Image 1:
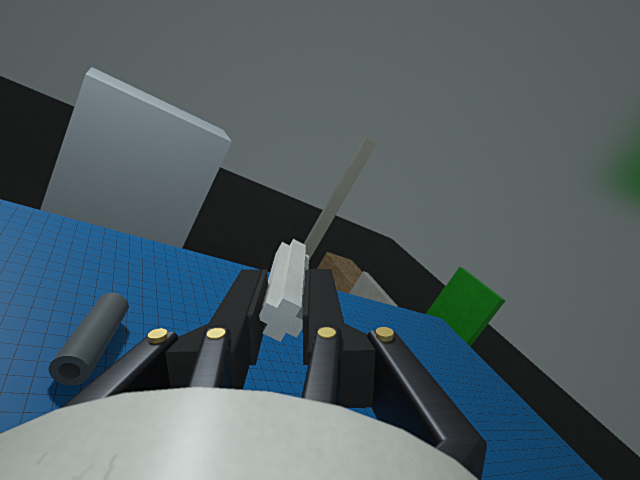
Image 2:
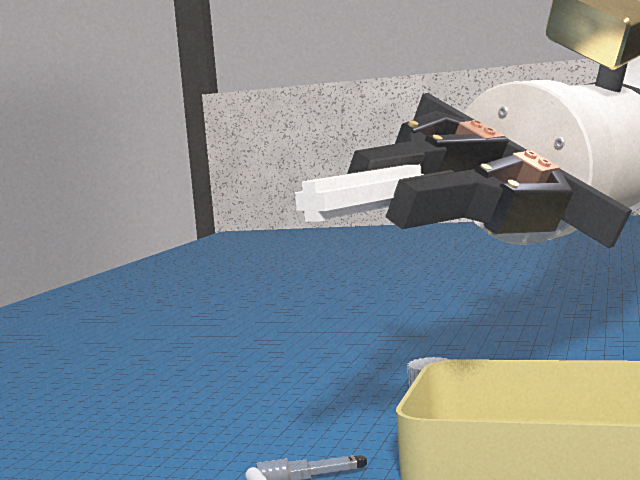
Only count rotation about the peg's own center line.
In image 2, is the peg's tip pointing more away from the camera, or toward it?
Toward
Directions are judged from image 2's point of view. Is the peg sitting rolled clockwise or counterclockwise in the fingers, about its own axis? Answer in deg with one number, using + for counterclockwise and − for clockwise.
+29.0
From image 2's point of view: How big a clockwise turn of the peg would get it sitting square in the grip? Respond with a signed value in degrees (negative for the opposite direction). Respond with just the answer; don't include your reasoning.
+29.0
